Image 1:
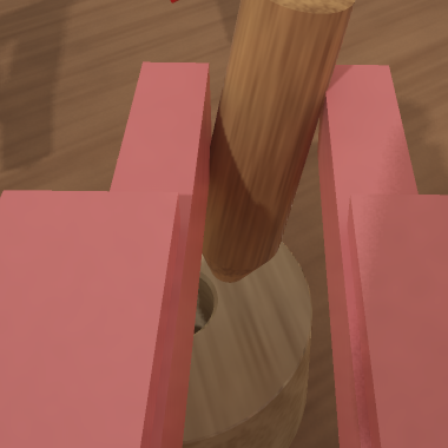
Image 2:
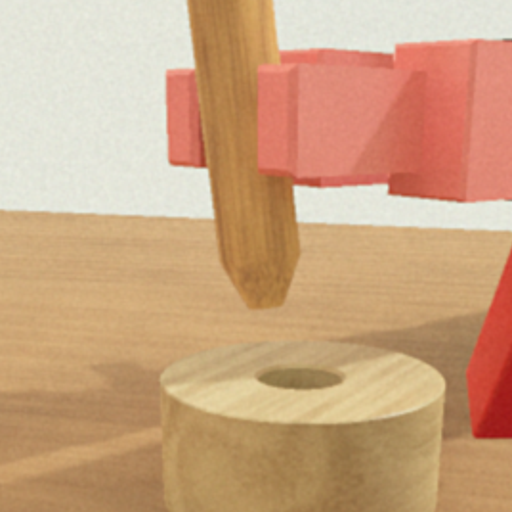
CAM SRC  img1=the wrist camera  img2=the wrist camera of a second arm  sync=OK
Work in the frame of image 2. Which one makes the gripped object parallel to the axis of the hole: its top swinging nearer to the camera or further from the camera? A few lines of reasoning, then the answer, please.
If it were straight, the gripped object would be seen about 78° from end-on
It's seen about 86° from end-on
Its top leans 86 - 78 = 8° further from the camera, so its tip points nearer to the camera
=> nearer

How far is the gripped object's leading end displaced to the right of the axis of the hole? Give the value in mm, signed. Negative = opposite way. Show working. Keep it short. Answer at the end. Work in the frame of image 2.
Tip at [265, 307], hole at [300, 376]
Gap along the axis ≈ 11.5 mm
Pushed straight in, it lands at [265, 363]
Its miss has a component of 34.7 px to the left
Scale that way ≈ 4.97 px/mm
Offset = 34.7 / 4.97 = 7.0 mm
=> -7.0

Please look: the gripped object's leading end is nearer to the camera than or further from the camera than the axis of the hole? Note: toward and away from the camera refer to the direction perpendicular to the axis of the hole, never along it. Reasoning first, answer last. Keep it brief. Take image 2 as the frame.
Image 2: tip at [265, 307], hole at [300, 376]
Image 1: tip at [228, 267], hole at [172, 302]
Let g be the gap along the axis, d the offset away from image 2's camera, and s the offset to the right in image 2
s ≈ -7.0 mm
In image 2 it looks 13.6 mm out along the axis: 0.96 g + 0.28 d + 0.01 s = 13.6
In image 1 it looks 4.8 mm out along the axis: 0.61 g - 0.62 d - 0.49 s = 4.8
Solving: g = 11.6 mm, d = 9.2 mm
=> further
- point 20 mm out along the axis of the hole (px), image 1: [166, 233]
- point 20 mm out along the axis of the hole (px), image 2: [302, 273]
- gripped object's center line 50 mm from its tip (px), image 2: [234, 43]
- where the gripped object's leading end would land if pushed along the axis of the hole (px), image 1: [229, 305]
